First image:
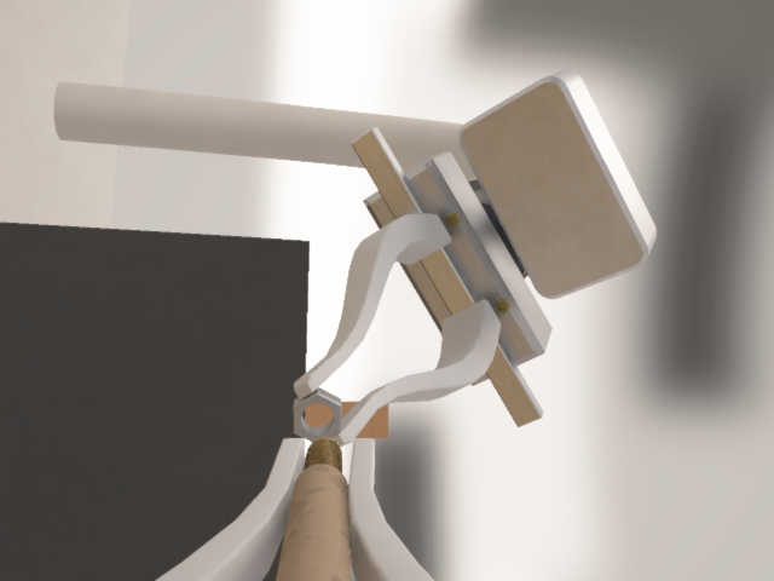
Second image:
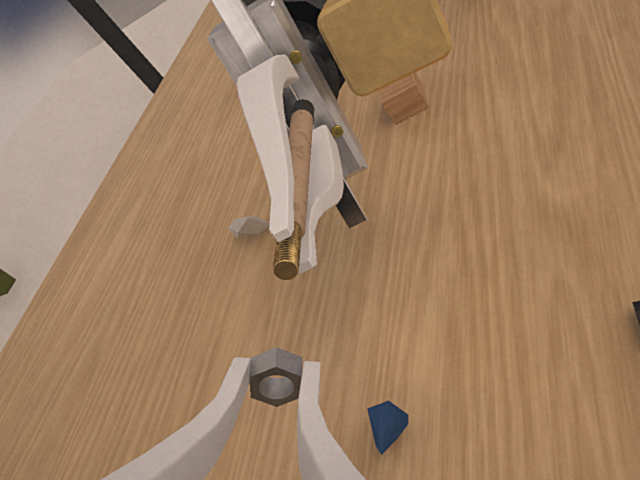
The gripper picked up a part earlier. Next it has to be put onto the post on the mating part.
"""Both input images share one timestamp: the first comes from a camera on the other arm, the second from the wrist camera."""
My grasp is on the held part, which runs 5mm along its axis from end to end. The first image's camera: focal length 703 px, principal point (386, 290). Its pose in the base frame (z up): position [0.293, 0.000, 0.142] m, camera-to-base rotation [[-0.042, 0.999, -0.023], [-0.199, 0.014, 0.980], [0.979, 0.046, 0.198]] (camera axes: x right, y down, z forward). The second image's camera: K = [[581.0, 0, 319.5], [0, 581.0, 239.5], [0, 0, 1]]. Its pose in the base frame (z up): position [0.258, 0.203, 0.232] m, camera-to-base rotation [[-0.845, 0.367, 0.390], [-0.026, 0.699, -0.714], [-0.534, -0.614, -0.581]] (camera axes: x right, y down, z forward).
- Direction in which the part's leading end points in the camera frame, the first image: [0.09, 0.11, -0.99]
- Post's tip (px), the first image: (324, 454)
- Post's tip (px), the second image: (285, 270)
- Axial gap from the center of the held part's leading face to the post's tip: 26.6 mm
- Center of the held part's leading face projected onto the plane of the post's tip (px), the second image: (286, 278)
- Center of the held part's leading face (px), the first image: (317, 419)
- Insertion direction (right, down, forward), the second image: [0.02, -0.58, 0.82]
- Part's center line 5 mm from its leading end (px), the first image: (317, 412)
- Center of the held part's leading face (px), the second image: (277, 366)
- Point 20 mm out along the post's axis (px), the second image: (278, 333)
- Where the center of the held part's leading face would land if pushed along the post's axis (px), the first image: (312, 461)
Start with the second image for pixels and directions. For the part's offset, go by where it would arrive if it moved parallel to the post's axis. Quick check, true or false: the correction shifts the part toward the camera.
True
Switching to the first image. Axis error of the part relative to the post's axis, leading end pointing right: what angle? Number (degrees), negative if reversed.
2
